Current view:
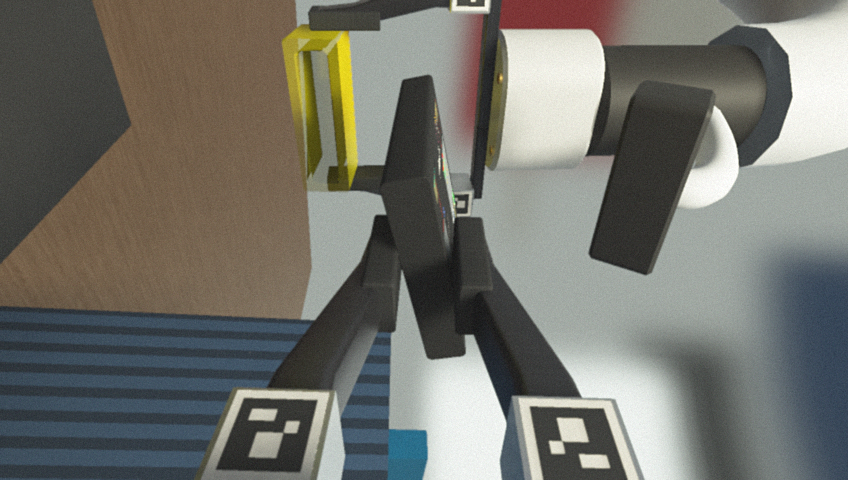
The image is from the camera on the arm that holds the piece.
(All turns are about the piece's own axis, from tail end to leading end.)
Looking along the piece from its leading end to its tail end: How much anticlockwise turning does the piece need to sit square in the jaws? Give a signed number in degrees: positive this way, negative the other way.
12

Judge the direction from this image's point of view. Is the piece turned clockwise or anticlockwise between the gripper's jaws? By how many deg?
12 degrees anticlockwise
